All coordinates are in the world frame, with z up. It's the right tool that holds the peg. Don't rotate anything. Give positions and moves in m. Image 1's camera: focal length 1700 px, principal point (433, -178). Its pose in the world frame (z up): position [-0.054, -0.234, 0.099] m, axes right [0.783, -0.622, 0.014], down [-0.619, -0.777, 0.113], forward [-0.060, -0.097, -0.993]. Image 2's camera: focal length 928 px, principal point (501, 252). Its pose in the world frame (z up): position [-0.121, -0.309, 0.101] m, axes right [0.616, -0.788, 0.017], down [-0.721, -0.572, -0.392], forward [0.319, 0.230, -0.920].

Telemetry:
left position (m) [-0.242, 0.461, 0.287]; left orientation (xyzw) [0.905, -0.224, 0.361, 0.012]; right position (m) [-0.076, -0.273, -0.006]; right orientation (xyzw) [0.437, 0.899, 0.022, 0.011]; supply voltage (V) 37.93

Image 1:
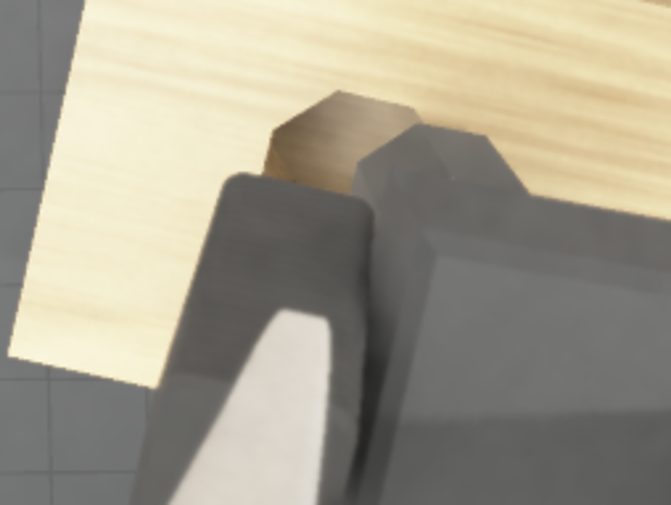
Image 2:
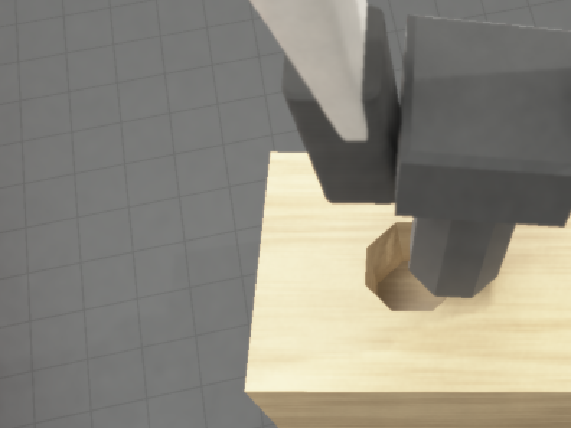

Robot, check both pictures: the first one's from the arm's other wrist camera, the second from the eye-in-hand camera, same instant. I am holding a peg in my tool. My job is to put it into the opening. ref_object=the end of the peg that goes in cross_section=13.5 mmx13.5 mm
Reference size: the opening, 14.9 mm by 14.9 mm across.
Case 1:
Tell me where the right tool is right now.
[-0.076, -0.273, -0.006]
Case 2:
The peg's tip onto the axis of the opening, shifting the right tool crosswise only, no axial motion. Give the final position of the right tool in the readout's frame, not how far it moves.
[-0.080, -0.268, -0.006]
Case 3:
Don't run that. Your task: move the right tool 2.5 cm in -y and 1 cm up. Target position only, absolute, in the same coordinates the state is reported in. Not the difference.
[-0.076, -0.298, 0.004]
